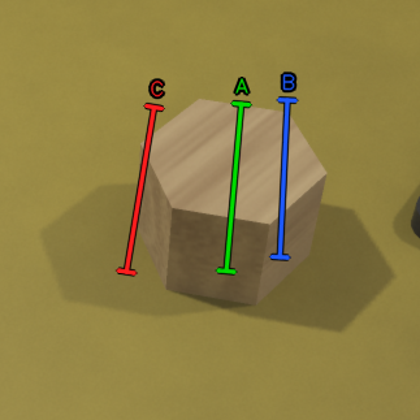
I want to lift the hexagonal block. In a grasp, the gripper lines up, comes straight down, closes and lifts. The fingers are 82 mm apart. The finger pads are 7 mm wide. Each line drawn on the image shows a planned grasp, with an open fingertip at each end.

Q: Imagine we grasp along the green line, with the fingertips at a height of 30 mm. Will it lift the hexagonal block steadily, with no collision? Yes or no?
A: Yes
